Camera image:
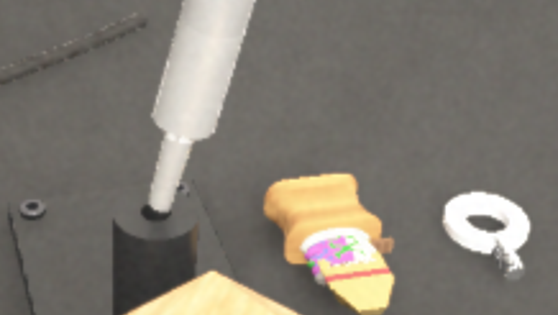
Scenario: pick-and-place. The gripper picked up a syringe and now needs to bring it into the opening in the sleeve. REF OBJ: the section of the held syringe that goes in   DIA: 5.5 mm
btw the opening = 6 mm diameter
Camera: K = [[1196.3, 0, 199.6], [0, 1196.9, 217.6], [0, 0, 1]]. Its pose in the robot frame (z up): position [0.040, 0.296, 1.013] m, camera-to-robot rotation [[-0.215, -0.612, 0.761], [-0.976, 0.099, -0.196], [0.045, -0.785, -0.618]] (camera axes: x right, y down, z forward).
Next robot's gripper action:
Swing the syringe's back end 12° left and 5° closer to the camera, pivoting on its lower end. Shift the syringe 0.6 mm left and 1.1 mm farther from the camera. Then guide it straight in.
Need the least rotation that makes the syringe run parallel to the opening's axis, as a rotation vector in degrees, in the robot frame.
[-13, -2, 0]
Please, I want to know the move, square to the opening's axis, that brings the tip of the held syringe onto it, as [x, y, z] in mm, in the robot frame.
[1.2, 0.4, 0.0]
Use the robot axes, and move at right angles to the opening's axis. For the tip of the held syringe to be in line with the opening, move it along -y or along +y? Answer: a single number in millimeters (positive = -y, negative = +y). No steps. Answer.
-0.4
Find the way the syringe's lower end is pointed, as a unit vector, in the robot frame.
[-0.03, 0.23, -0.97]
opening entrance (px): (155,212)
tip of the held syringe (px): (159,204)
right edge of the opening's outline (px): (171,212)
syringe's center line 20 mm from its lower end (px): (185,116)
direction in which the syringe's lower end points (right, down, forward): [-0.26, 0.81, 0.53]
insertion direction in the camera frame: [-0.05, 0.78, 0.62]
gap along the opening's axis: 2.8 mm
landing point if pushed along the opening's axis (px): (158,216)
